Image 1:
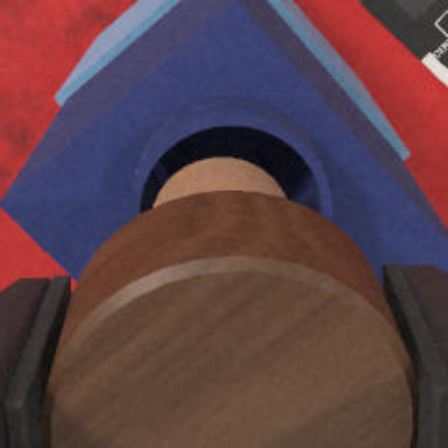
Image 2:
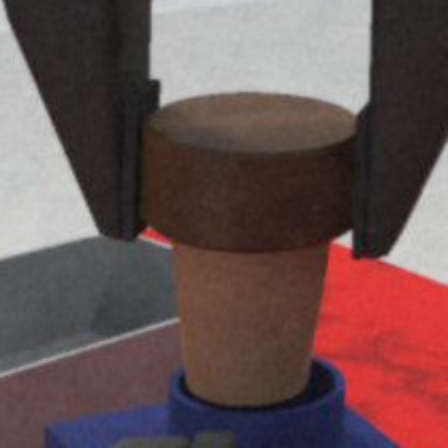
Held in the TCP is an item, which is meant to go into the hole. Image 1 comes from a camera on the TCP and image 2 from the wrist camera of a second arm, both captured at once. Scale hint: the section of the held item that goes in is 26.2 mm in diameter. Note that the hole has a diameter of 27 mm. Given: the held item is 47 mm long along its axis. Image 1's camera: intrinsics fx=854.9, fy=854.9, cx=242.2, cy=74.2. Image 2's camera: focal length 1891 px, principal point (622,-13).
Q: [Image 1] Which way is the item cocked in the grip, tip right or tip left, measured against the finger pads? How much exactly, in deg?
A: Left, 1°
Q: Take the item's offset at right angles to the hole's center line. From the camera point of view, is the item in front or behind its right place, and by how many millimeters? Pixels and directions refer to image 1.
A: Behind, 1 mm
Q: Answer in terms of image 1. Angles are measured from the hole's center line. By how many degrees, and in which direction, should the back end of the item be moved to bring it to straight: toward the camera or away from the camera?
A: 2°, toward the camera
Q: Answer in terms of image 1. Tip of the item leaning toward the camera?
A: Yes
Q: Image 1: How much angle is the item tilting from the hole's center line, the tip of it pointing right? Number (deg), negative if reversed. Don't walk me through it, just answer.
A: -1
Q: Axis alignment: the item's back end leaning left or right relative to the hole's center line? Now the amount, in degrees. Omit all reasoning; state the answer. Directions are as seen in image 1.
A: Right, 1°
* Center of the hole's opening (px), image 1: (231,212)
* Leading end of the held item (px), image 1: (221,221)
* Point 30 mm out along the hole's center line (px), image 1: (235,315)
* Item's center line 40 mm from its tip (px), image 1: (231,390)
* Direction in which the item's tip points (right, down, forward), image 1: [-0.05, -0.27, 0.96]
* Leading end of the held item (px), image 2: (247,380)
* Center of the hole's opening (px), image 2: (257,381)
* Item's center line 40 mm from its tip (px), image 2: (254,158)
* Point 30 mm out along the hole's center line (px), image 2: (261,214)
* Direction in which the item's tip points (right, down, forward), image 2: [-0.07, 0.97, 0.21]
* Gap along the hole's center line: 1 mm
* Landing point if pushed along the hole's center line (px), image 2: (247,383)
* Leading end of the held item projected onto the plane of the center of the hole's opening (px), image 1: (221,220)
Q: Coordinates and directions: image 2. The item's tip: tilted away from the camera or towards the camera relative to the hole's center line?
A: Away
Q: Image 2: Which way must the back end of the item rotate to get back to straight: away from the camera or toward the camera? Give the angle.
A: Away from the camera, 2°
